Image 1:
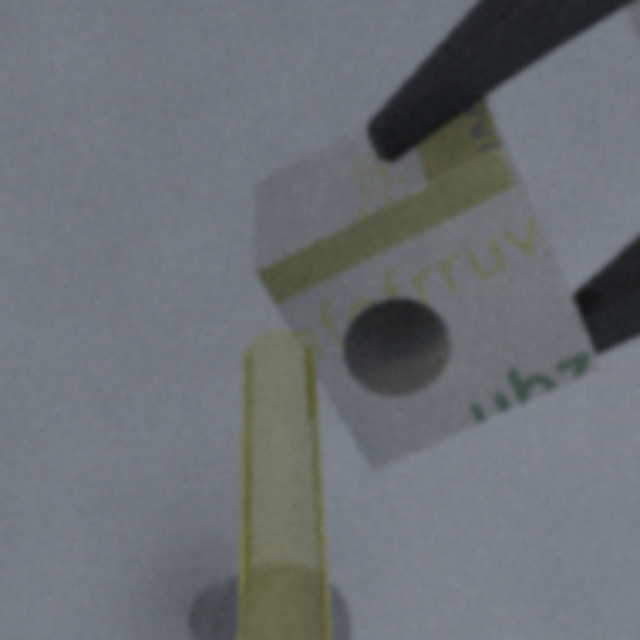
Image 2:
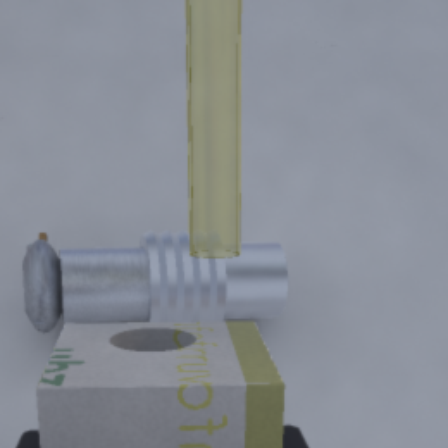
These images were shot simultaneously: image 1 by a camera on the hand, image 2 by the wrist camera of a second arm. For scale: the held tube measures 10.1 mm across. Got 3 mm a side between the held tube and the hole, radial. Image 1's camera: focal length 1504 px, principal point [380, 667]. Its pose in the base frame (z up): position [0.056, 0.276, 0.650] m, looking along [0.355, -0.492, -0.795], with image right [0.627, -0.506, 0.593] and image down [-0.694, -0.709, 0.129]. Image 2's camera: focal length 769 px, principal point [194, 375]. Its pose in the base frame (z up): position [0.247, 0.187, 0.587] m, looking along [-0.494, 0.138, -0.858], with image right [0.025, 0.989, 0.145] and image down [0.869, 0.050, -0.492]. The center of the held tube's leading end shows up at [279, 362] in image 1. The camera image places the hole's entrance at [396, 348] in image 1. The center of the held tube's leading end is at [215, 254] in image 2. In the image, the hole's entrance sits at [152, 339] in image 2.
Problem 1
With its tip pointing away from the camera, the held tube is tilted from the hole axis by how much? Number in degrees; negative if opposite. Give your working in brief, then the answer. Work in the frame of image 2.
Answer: If it were straight, the held tube would be seen about 80° from end-on
It's seen about 81° from end-on
Its tail end leans 81 - 80 = 1° farther from the camera, so its tip points closer to the camera
Answer: -1
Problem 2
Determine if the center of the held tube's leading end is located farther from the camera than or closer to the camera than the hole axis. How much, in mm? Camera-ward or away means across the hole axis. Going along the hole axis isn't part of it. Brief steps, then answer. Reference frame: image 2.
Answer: Image 2: tip at [215, 254], hole at [152, 339]
Image 1: tip at [279, 362], hole at [396, 348]
Let g be the gap along the axis, d the offset away from image 2's camera, and s the offset to the right in image 2
s ≈ 12.0 mm
In image 2 it looks 16.5 mm out along the axis: 0.96 g + 0.27 d - 0.01 s = 16.5
In image 1 it looks -16.5 mm across the axis (right is positive): -0.96 d - 0.26 s = -16.5
Solving: g = 13.4 mm, d = 13.9 mm
Answer: 13.9 mm farther
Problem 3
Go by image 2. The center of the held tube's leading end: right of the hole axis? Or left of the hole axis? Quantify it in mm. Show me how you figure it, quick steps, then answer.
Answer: Tip at [215, 254], hole at [152, 339]
Gap along the axis ≈ 13.4 mm
Pushed straight in, it lands at [214, 320]
Its miss has a component of 61.6 px right
Scale that way ≈ 5.15 px/mm
Offset = 61.6 / 5.15 = 12.0 mm
Answer: 12.0 mm right
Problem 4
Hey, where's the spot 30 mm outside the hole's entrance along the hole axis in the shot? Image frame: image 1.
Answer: [414, 451]
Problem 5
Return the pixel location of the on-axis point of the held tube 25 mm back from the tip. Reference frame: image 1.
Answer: [281, 457]
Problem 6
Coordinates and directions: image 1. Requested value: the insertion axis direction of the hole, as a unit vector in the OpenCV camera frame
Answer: [-0.07, -0.62, 0.78]
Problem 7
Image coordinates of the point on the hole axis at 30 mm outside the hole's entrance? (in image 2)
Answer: [149, 172]
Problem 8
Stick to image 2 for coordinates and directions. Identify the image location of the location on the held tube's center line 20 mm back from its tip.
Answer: [214, 148]
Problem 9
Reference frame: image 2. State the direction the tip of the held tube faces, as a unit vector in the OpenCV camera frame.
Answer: [0.01, 0.95, 0.31]
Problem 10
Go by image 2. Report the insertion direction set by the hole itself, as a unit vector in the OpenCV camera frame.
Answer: [0.00, 0.95, 0.32]
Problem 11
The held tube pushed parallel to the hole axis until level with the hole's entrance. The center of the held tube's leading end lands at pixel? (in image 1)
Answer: [277, 319]
